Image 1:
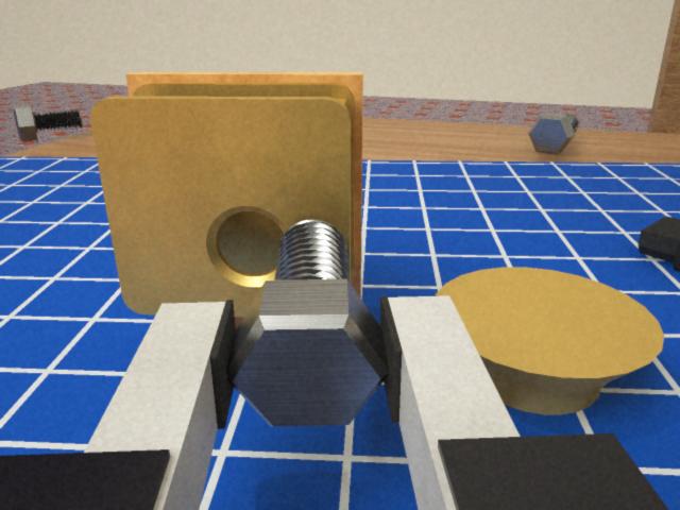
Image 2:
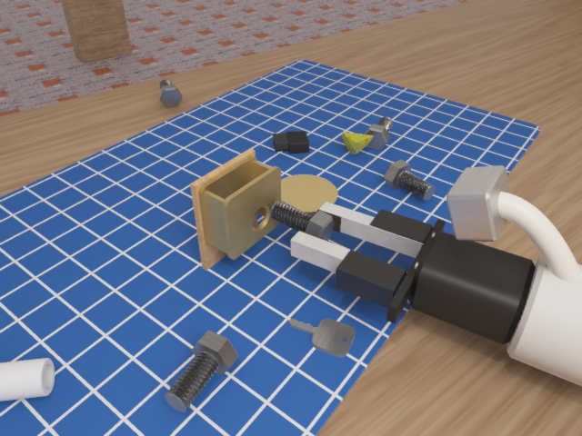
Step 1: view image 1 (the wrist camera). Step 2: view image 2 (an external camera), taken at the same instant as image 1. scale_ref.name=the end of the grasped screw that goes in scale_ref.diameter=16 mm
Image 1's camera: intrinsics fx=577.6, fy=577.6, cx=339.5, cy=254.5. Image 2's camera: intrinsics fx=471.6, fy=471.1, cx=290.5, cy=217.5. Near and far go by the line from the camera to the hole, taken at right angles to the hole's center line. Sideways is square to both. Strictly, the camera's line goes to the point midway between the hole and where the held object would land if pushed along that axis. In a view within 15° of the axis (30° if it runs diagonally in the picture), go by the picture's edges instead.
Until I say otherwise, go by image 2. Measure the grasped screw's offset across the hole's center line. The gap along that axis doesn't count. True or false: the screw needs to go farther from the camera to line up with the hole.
False
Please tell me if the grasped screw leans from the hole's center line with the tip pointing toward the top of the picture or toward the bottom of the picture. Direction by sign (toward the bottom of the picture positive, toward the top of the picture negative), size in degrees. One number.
-1
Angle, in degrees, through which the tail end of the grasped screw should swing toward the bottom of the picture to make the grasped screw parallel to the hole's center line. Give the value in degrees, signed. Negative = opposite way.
-1
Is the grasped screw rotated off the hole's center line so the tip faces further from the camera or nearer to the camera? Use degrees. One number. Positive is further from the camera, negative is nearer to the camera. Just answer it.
-8
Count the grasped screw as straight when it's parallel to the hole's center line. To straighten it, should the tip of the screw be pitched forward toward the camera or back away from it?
The tip should be pitched back away from the camera.
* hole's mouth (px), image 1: (249, 247)
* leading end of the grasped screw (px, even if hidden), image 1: (313, 247)
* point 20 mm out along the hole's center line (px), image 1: (229, 285)
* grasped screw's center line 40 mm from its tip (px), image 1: (307, 359)
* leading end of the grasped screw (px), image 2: (275, 208)
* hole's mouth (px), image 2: (261, 218)
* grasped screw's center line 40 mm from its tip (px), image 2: (319, 231)
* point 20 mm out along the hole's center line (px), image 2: (282, 229)
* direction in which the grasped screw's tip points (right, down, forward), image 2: [-0.83, -0.43, 0.34]
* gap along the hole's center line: 1.1 mm
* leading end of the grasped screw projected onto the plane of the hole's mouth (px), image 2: (274, 207)
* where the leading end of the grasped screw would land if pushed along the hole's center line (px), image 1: (313, 245)
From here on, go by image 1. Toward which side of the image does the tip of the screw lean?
Left
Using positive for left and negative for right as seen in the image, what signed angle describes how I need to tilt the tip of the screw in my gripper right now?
-7°
